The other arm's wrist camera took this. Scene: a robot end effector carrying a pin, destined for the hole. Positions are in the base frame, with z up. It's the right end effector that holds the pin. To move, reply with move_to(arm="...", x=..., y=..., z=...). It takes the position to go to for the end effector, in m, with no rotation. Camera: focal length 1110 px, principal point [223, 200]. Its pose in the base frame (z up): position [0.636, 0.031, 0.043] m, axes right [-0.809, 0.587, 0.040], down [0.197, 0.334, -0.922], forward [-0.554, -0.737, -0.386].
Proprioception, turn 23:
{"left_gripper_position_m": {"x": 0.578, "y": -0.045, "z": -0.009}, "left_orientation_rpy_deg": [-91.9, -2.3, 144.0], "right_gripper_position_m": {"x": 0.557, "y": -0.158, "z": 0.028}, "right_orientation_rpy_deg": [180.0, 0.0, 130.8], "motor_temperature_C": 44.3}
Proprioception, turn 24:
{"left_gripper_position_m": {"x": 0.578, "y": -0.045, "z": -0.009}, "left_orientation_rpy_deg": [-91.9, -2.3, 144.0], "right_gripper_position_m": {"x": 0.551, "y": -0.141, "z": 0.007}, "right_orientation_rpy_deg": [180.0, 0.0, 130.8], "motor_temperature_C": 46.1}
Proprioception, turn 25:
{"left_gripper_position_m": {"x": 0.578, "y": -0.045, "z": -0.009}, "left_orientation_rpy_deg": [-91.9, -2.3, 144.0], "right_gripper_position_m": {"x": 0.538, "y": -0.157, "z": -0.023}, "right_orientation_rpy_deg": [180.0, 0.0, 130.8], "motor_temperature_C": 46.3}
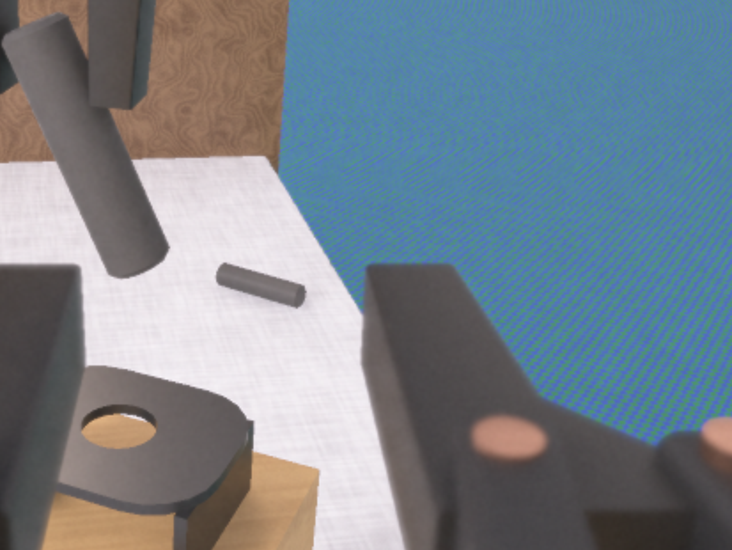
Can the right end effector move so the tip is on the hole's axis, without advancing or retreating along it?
move_to(arm="right", x=0.535, y=-0.170, z=-0.023)

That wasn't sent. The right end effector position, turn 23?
{"x": 0.557, "y": -0.158, "z": 0.028}

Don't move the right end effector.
move_to(arm="right", x=0.538, y=-0.157, z=-0.023)
